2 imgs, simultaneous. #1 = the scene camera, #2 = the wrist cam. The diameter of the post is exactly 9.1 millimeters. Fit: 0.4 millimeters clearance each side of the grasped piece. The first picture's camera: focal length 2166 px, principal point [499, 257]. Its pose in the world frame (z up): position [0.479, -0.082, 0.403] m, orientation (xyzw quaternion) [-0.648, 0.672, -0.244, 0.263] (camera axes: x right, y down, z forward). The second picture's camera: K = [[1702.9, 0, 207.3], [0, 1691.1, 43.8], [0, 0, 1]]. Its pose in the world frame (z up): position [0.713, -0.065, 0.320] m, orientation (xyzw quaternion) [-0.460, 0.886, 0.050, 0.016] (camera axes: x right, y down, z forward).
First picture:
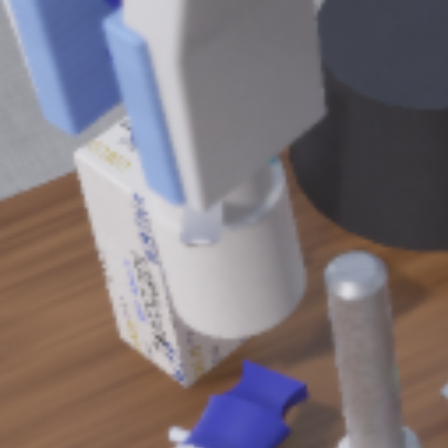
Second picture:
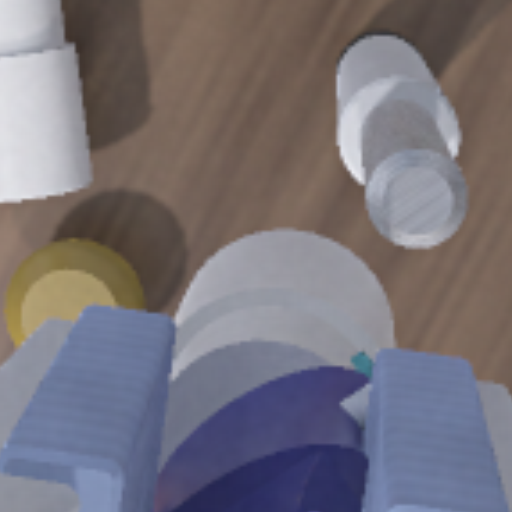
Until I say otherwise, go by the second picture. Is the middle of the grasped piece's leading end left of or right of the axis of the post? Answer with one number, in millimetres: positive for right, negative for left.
-11.6
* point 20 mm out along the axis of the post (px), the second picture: [430, 244]
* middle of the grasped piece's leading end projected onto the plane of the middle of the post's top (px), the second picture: [286, 332]
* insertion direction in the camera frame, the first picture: [0.04, 0.67, 0.74]
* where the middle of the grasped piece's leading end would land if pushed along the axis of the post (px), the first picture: [239, 289]
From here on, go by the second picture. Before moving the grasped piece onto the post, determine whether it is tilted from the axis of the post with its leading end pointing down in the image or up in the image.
up
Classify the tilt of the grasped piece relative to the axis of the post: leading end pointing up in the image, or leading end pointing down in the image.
up
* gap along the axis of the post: 0.5 mm
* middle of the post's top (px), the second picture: [417, 201]
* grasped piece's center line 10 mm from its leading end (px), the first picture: [227, 240]
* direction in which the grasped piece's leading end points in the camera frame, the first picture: [0.07, 0.66, 0.75]
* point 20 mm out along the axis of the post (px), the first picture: [342, 171]
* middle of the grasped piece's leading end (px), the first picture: [239, 287]
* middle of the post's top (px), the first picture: [355, 268]
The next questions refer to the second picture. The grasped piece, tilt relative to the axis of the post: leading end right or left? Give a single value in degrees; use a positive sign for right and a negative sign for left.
1
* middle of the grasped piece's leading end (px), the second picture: [286, 334]
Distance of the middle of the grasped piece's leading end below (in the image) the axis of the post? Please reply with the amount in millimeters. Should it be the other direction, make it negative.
12.2
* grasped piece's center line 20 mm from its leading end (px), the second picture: [272, 403]
